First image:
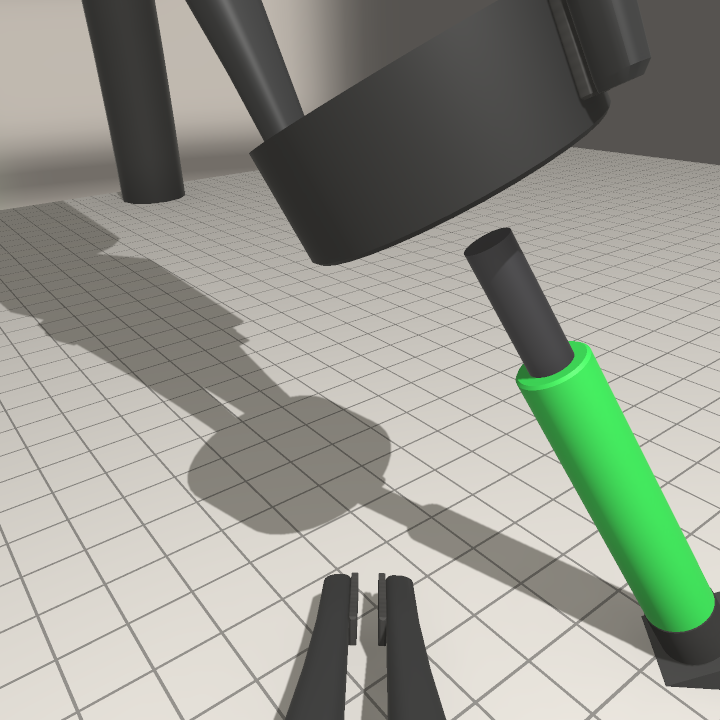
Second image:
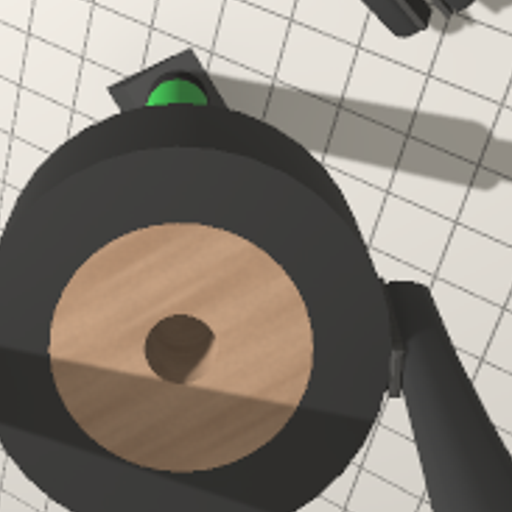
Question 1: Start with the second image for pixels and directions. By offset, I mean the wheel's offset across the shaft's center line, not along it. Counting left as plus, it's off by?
-1.2 mm
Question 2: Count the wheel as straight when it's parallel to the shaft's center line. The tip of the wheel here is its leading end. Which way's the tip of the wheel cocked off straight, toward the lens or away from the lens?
Toward
